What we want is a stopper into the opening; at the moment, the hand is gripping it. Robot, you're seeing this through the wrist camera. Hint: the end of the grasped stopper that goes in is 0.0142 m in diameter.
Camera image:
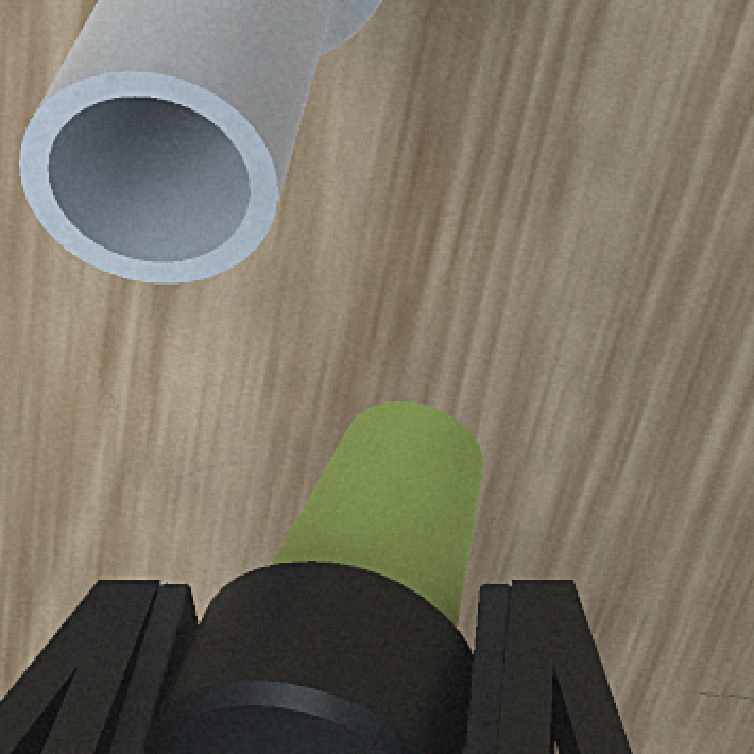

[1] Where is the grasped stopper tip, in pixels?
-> (413, 456)
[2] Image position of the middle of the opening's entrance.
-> (149, 182)
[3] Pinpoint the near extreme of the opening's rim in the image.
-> (163, 99)
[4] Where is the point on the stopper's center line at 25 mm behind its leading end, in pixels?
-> (321, 714)
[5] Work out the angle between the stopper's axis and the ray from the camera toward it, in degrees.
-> 46 deg
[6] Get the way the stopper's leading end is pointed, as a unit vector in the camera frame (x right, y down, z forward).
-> [0.14, -0.52, 0.84]
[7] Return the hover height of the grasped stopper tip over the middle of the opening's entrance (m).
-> 0.0028 m
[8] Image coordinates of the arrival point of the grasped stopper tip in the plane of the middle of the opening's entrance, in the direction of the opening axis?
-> (416, 432)
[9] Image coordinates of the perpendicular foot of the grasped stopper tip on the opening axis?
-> (140, 203)
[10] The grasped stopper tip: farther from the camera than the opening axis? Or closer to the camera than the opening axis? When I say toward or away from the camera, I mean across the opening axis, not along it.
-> Farther
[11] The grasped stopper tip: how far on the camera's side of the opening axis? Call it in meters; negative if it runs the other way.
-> -0.0186
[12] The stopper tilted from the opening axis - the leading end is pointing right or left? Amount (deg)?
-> Right, 9 deg
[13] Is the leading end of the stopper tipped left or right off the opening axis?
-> Right
